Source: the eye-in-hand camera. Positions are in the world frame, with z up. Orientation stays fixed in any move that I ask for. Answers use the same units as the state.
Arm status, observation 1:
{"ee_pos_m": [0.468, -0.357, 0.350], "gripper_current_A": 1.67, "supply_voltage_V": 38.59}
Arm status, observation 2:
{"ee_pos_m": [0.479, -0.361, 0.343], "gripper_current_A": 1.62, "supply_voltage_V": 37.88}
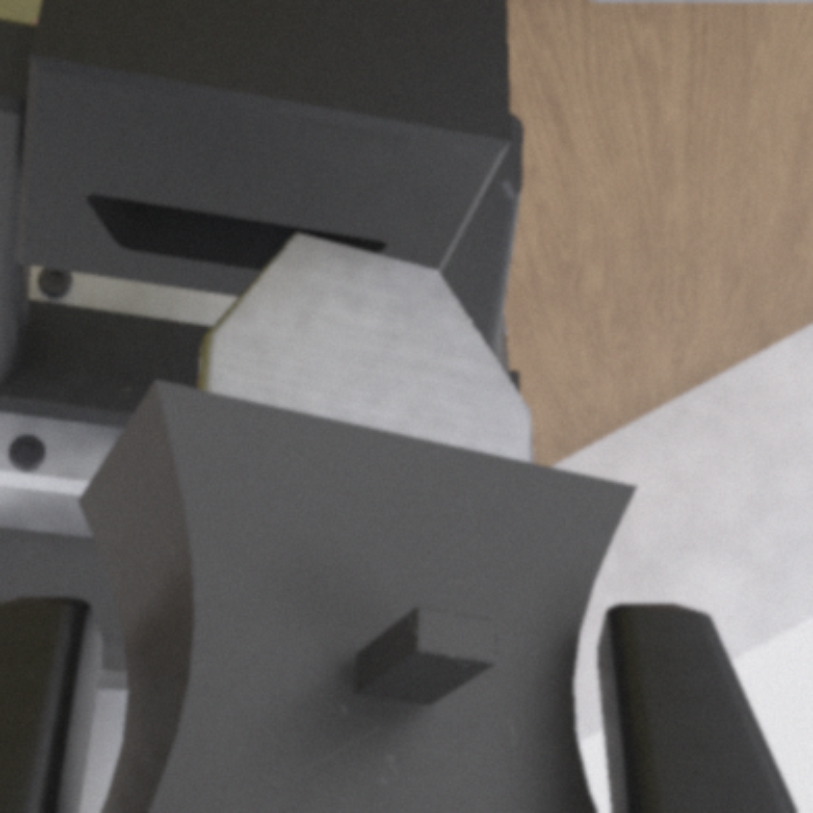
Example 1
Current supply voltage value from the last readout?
37.88 V
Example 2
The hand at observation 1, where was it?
[0.468, -0.357, 0.350]
